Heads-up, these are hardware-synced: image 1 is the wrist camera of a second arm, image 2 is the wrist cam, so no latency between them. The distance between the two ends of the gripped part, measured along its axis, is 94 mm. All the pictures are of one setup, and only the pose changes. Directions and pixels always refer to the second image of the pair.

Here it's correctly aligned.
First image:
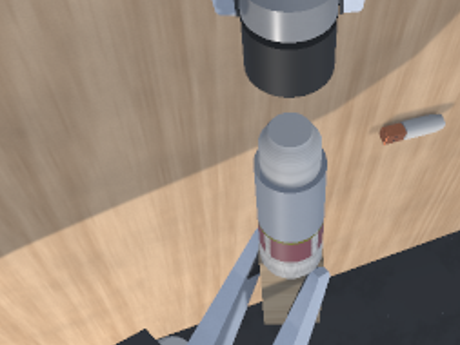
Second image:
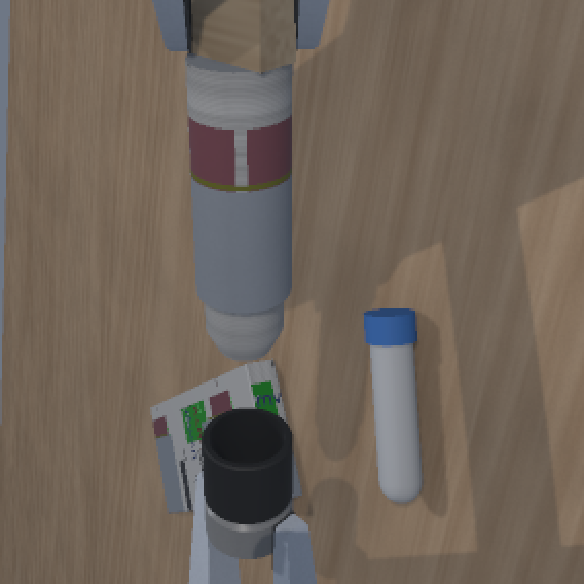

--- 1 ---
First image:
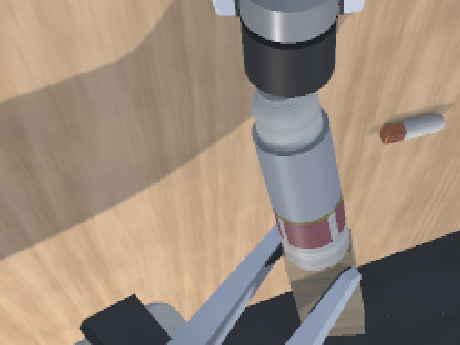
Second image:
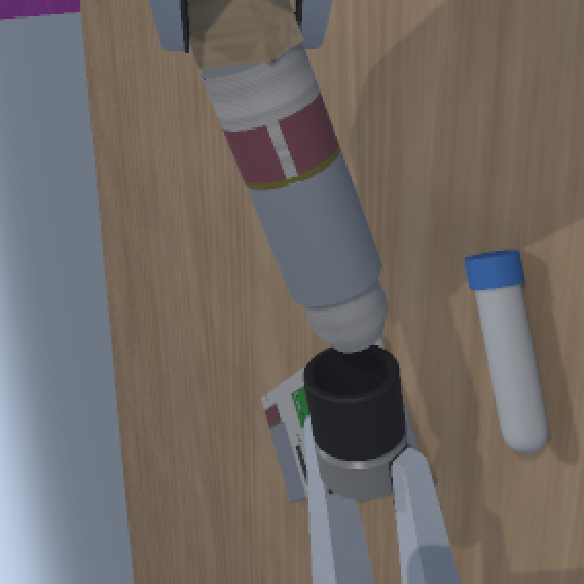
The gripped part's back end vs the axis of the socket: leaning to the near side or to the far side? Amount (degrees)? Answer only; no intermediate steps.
1 degree to the far side

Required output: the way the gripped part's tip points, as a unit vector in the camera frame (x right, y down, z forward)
[0.35, 0.88, 0.33]

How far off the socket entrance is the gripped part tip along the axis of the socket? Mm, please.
7.3 mm
